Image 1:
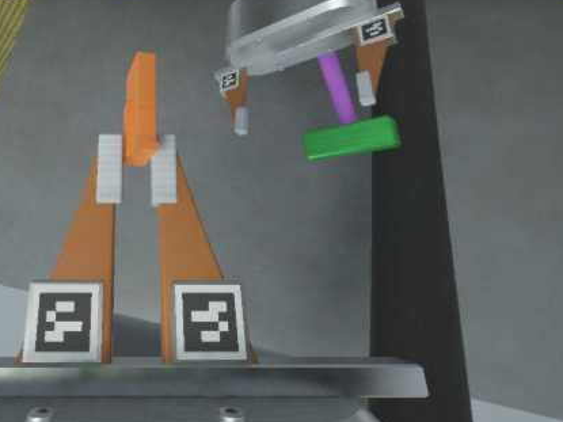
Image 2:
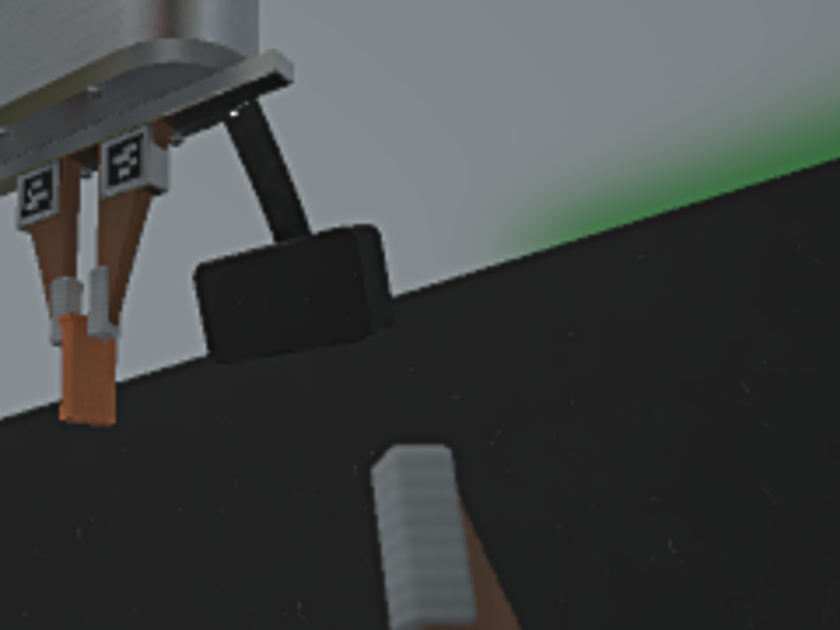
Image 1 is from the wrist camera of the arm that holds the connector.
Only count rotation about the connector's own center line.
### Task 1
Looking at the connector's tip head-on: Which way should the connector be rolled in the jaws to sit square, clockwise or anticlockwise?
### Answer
Clockwise
